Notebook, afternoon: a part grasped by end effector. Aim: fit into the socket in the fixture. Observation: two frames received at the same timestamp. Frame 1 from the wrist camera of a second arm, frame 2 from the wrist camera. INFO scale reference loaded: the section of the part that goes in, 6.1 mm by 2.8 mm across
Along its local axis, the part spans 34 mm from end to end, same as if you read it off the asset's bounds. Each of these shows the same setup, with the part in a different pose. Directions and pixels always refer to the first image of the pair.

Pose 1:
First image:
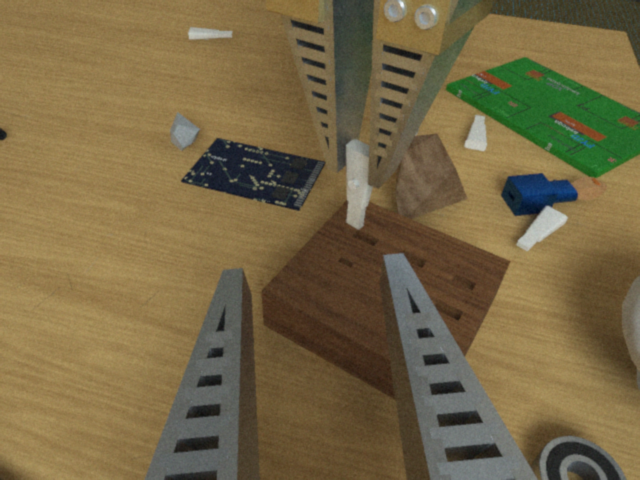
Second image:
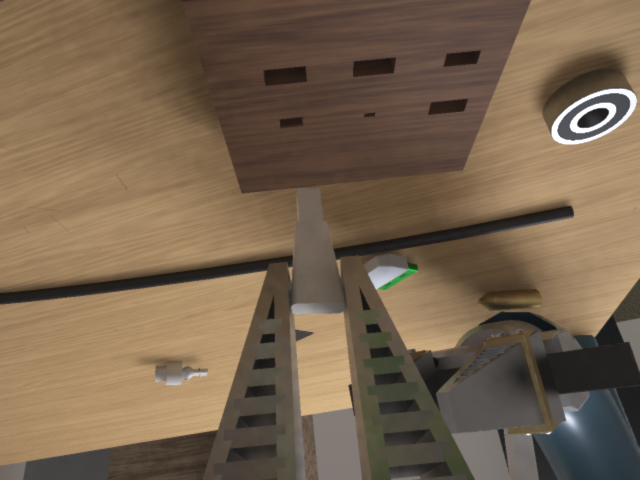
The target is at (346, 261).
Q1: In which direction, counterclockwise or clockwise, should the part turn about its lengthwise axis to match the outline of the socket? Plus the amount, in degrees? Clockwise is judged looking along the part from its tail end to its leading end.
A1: Counterclockwise, 11 deg
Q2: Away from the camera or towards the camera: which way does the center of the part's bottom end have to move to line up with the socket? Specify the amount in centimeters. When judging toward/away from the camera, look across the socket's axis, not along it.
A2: Away, 0.21 cm
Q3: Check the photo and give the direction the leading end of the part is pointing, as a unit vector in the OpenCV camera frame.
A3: [-0.04, 0.75, 0.66]
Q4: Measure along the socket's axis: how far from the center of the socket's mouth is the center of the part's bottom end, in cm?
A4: 2.34 cm

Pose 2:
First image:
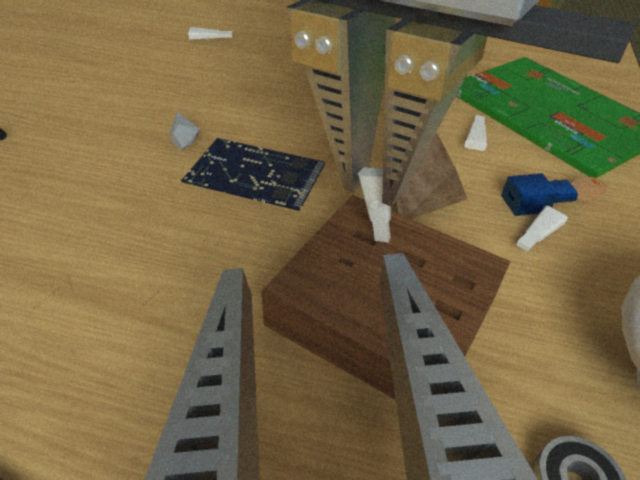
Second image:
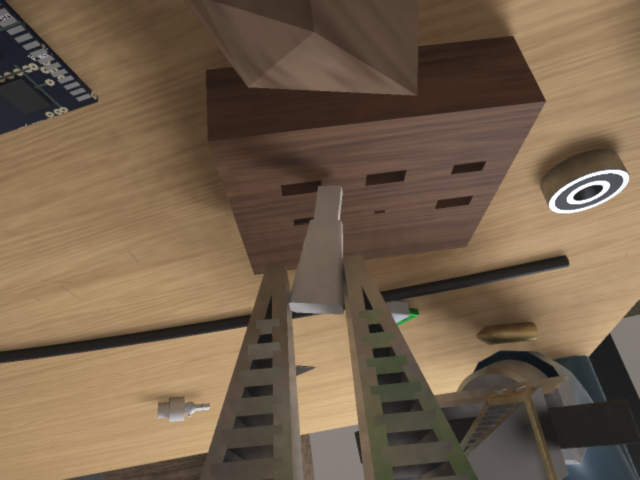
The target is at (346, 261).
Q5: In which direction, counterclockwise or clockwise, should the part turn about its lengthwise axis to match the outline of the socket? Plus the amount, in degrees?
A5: Clockwise, 8 deg
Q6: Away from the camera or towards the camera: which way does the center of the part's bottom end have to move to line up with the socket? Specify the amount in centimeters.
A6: Towards, 1.39 cm
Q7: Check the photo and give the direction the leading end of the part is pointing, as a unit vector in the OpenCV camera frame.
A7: [0.17, 0.79, 0.59]
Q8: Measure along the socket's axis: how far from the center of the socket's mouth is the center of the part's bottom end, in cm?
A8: 0.21 cm

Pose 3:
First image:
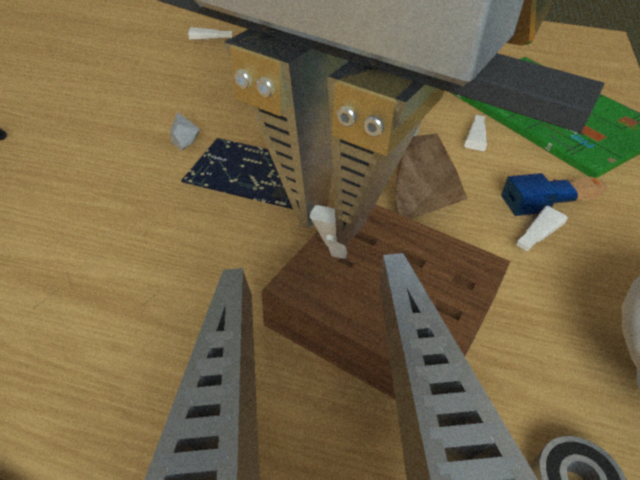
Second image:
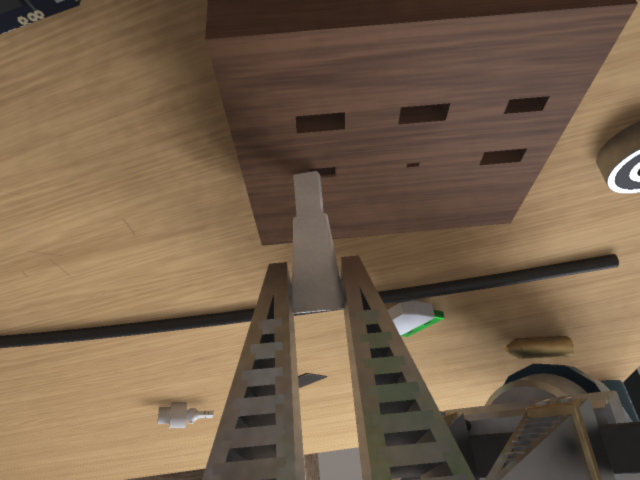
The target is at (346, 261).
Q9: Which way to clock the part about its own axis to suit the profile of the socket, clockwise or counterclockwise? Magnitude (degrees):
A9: Clockwise, 14 deg
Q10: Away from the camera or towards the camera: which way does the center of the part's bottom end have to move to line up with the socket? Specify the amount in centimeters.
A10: Towards, 0.28 cm
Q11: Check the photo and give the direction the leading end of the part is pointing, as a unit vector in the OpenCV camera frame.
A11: [0.16, 0.46, 0.87]
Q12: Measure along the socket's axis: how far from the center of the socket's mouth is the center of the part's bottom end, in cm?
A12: 0.09 cm

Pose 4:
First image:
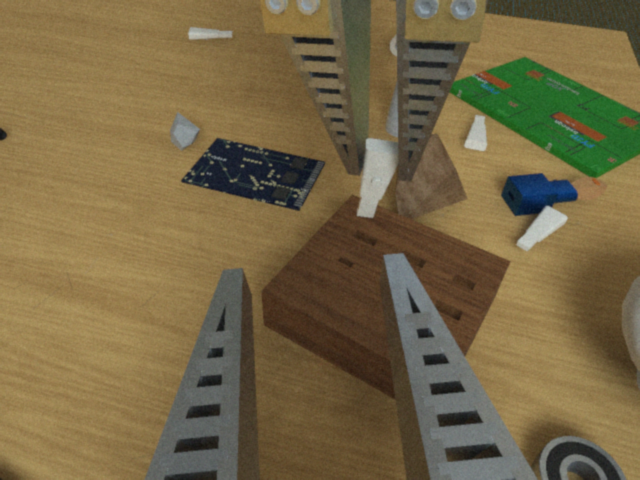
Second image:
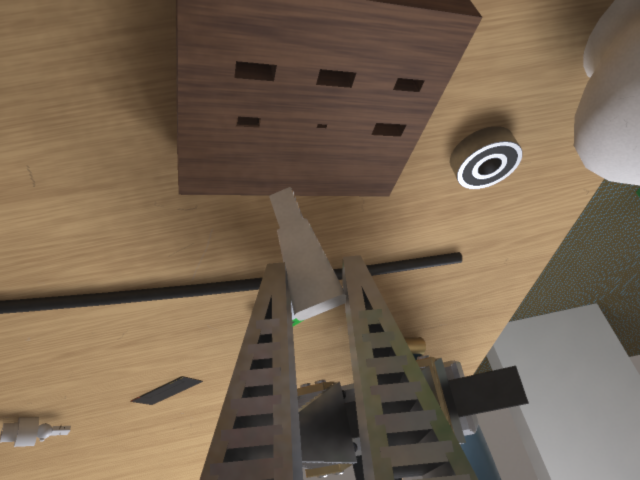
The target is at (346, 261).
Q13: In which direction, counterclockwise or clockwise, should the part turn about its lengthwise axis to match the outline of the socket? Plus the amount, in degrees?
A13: Clockwise, 29 deg
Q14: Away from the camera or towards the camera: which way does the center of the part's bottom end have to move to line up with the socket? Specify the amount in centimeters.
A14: Away, 0.16 cm
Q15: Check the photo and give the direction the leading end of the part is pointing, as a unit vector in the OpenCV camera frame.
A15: [-0.13, 0.62, 0.78]
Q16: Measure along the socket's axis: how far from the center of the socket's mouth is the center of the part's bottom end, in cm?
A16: 2.88 cm
